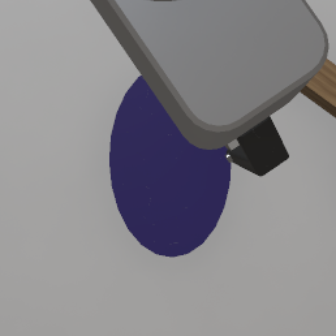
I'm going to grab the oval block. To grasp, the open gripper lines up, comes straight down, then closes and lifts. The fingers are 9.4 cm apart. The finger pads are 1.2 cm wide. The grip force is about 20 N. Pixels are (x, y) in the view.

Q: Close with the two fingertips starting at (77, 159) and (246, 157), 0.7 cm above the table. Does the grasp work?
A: Yes.
